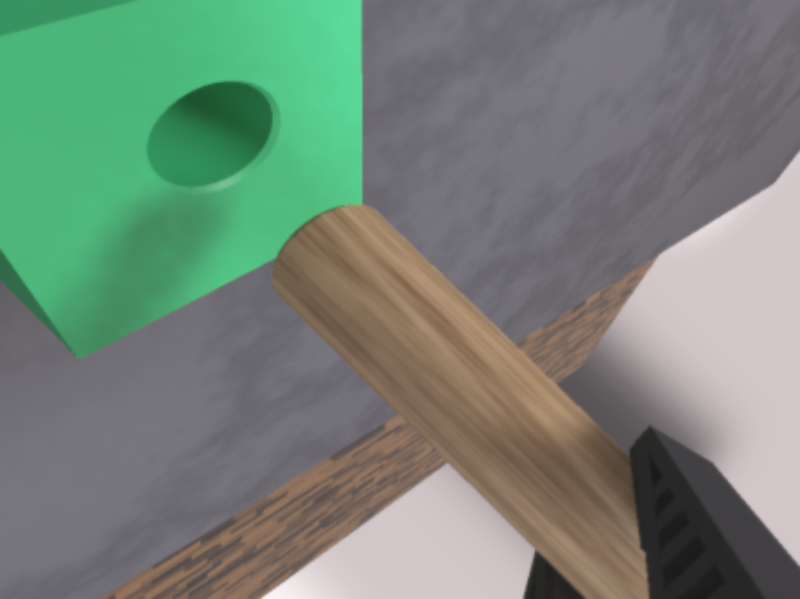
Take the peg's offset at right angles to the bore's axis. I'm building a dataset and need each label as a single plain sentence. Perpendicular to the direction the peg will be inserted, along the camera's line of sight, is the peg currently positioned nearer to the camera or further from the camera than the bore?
It is positioned further from the camera.

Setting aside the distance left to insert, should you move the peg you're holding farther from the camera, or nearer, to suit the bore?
Nearer
